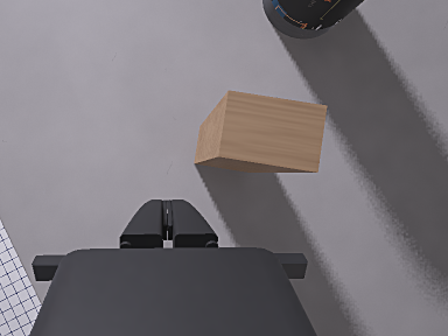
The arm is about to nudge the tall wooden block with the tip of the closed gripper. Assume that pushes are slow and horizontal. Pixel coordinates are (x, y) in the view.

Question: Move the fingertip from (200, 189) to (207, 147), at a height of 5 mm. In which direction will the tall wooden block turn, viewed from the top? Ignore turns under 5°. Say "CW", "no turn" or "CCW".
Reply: CW
